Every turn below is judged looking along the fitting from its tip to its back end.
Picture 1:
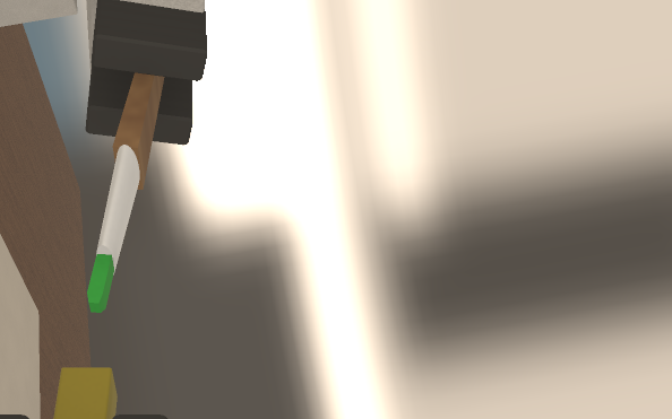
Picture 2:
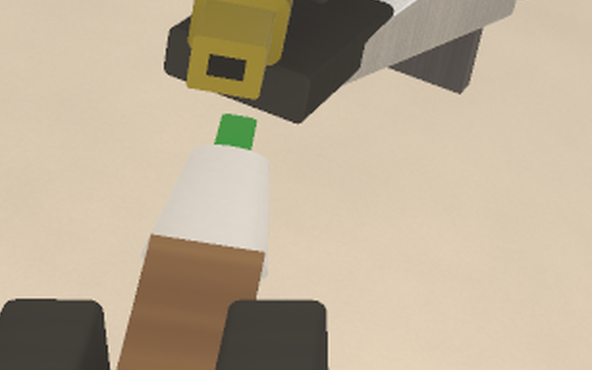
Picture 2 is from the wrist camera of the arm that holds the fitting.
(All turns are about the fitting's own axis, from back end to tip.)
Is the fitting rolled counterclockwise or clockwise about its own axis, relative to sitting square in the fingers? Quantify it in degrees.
11° counterclockwise
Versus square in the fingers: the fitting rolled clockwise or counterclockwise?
counterclockwise
